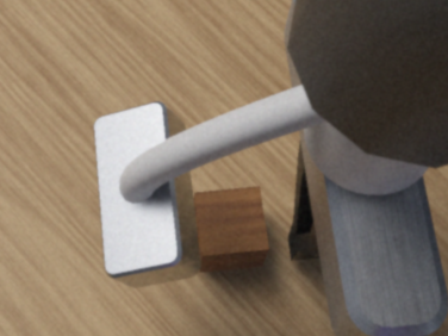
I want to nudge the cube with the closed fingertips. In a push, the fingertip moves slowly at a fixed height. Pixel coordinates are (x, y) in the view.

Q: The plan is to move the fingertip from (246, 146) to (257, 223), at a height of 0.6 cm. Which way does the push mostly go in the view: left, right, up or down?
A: down

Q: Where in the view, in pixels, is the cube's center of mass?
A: (229, 230)

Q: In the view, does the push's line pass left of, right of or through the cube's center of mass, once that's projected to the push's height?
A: Right of it

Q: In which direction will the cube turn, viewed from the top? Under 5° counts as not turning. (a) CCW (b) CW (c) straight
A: b
